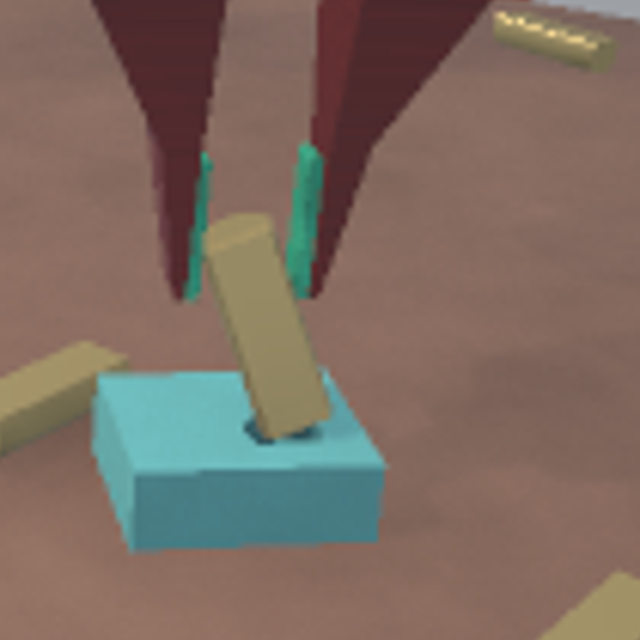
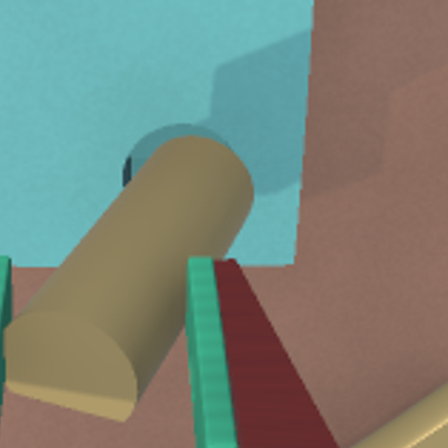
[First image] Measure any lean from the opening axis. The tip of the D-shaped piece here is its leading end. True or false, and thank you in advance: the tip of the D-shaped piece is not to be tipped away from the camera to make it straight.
True

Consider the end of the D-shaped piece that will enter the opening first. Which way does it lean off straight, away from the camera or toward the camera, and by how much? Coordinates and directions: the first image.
Away from the camera, 8°

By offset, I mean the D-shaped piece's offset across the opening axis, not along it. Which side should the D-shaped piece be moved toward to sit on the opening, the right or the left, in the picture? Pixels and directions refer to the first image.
left

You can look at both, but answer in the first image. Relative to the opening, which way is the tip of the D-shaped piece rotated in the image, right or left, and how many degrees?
Right, 21 degrees
